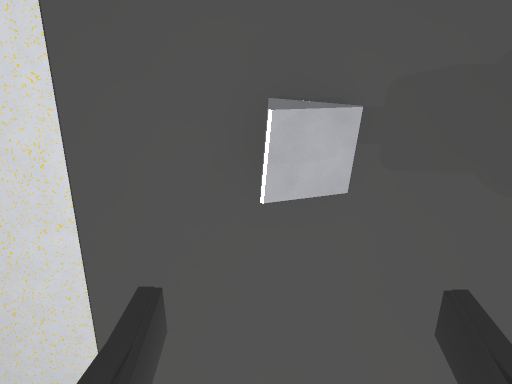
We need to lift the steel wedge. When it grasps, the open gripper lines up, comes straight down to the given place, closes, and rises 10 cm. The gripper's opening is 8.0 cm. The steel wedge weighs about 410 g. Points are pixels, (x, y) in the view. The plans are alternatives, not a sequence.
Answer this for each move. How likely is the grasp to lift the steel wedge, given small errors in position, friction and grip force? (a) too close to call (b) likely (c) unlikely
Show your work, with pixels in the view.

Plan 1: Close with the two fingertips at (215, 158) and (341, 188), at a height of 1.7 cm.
Way in: clear.
The fingers overlap it by 1.2 cm from their tips.
They meet a corner or a slope.
That's too steep for friction to hold.
Answer: c

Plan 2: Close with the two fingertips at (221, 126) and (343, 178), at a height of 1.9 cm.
Way in: clear.
The fingers overlap it by 1.0 cm from their tips.
They meet a corner or a slope.
That's too steep for friction to hold.
Answer: c
